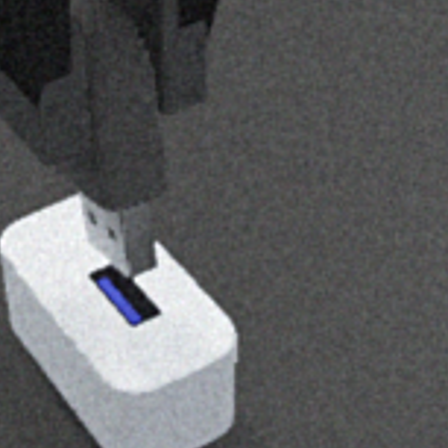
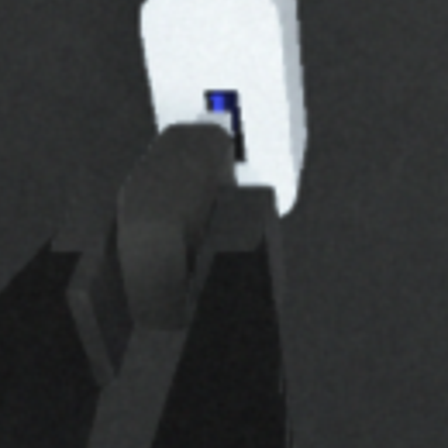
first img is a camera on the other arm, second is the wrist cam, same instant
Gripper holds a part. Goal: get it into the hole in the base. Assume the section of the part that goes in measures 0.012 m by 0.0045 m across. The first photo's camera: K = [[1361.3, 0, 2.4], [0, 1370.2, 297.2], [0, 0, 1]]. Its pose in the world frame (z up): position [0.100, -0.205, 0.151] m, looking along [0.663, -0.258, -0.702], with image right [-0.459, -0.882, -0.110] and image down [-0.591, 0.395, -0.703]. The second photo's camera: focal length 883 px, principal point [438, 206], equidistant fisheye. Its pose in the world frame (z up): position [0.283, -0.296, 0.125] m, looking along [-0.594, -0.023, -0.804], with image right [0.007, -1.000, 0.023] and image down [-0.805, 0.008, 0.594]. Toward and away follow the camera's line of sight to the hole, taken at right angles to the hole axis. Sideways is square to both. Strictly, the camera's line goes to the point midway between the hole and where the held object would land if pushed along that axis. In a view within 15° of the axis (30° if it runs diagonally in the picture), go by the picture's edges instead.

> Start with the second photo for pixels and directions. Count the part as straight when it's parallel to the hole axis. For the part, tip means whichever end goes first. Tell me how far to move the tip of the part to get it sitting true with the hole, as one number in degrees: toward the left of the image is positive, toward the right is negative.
4°
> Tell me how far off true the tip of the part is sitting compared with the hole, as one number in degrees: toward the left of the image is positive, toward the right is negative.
-4°
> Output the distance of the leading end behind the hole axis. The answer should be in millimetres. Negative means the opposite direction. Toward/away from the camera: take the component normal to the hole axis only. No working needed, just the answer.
0
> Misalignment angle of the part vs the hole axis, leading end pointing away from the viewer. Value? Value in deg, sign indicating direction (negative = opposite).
11
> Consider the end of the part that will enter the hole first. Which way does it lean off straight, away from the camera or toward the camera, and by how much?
Away from the camera, 11°
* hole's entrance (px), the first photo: [124, 293]
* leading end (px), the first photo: [122, 255]
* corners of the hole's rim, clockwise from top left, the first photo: [85, 274], [116, 260], [164, 313], [132, 328]
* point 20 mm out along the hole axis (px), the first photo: [117, 183]
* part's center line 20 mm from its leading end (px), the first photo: [100, 124]
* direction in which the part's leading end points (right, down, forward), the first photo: [0.19, 0.81, 0.55]
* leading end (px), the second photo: [218, 152]
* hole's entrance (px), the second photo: [225, 127]
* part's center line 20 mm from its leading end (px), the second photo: [186, 214]
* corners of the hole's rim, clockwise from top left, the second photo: [202, 89], [238, 88], [247, 163], [214, 163]
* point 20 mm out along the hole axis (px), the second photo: [198, 209]
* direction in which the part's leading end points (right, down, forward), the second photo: [-0.04, -0.42, 0.91]
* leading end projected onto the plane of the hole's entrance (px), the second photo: [227, 126]
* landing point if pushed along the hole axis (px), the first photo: [125, 292]
